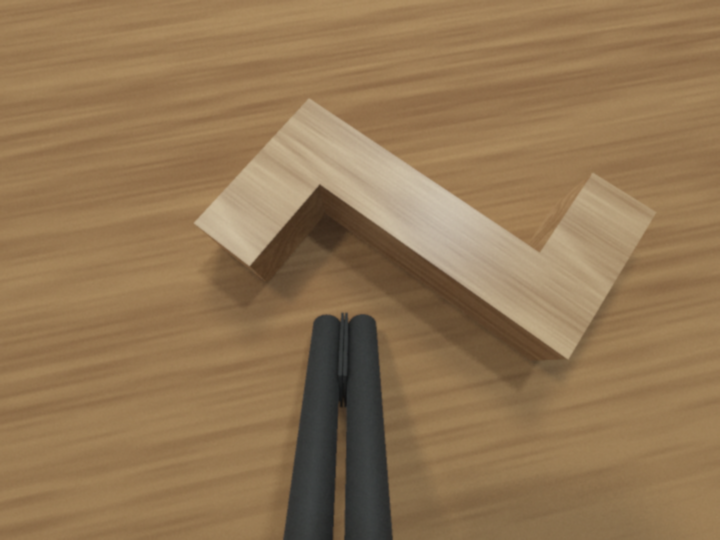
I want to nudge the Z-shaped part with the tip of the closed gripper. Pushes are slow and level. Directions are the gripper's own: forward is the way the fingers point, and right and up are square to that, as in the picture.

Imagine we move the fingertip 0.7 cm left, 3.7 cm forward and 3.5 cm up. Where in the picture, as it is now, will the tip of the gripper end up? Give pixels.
[322, 155]

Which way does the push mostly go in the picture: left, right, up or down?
up

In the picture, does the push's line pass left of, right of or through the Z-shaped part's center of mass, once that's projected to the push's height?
Left of it

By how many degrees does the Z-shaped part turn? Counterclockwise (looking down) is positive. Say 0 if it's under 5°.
-21
